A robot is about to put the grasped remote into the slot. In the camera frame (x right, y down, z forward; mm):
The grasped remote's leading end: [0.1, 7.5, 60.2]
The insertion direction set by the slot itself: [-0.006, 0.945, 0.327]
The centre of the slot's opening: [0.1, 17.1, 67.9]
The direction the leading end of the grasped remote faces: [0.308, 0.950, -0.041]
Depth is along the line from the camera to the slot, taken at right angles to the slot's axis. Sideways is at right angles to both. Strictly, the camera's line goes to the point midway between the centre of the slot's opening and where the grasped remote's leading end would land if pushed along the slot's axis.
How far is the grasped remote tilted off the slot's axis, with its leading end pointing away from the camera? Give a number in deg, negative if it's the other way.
-22
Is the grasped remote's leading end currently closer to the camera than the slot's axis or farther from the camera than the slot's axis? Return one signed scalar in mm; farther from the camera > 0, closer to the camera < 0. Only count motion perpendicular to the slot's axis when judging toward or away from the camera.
-4.1
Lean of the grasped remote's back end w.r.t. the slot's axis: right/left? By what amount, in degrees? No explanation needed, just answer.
Left, 18°
